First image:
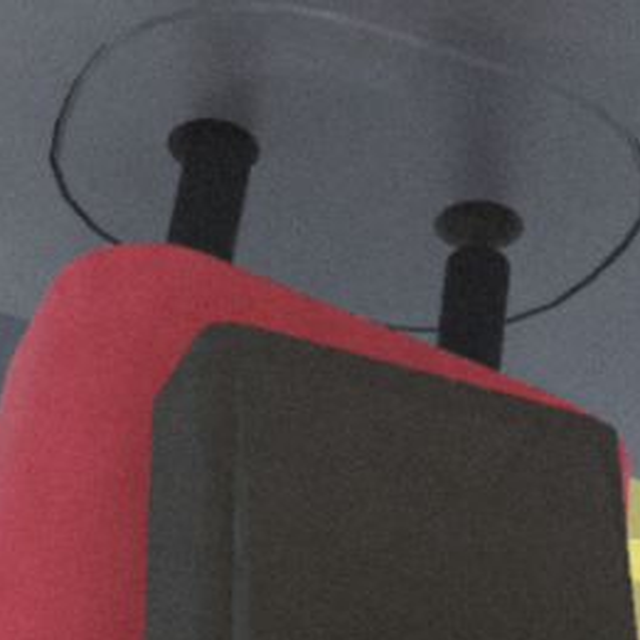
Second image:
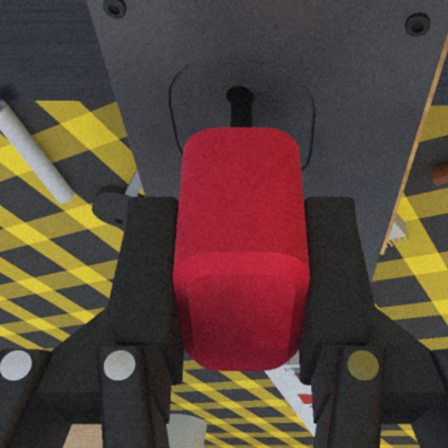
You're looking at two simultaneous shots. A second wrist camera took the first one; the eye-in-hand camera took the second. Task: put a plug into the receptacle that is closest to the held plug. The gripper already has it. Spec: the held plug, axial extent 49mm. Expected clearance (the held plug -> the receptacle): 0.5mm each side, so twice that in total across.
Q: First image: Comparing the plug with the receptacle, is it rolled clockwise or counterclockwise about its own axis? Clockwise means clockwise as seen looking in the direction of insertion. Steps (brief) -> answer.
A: Across its tip, its midline runs from (189,140) to (505,273)
Matched to the receptacle, that would run from (187,144) to (508,269)
So it's rolled about 2° clockwise
=> Clockwise

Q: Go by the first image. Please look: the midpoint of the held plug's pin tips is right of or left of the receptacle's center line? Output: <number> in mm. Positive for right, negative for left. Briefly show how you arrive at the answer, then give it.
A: Tip at (351,208), receptacle at (349,187)
Gap along the axis ≈ 1.5 mm
Pushed straight in, it lands at (353,189)
Its miss has a component of 4.5 px right
Scale that way ≈ 15.13 px/mm
Offset = 4.5 / 15.13 = 0.3 mm
=> +0.3

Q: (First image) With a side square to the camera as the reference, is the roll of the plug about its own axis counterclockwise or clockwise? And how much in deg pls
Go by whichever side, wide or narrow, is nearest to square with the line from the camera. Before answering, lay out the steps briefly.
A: Across its tip, its midline runs from (189,140) to (505,273)
Square to the camera, that would run from (177,181) to (525,235)
So it's rolled about 19° clockwise
=> Clockwise, 19°

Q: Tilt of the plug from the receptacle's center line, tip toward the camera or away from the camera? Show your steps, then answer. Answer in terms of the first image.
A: If it were straight, the plug would be seen about 56° from end-on
It's seen about 46° from end-on
Its rear end leans 56 - 46 = 10° toward the camera, so its tip points away from the camera
=> Away

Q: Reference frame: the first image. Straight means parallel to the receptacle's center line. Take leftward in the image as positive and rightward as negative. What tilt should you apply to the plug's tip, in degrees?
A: 3°

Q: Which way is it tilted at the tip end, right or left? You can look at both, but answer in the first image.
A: right
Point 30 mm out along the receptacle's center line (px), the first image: (312,605)
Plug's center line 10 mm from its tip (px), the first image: (333,323)
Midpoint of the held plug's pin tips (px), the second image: (241,135)
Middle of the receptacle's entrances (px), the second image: (242,129)
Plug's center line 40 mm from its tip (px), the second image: (241,286)
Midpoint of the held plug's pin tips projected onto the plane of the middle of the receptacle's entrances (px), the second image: (242,130)

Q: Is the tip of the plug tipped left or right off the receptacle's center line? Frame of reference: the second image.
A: Left

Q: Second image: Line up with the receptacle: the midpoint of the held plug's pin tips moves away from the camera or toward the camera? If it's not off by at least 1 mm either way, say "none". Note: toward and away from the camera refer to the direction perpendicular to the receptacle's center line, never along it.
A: none

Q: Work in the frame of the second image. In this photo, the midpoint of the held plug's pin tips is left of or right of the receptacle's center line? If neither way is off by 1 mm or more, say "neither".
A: neither
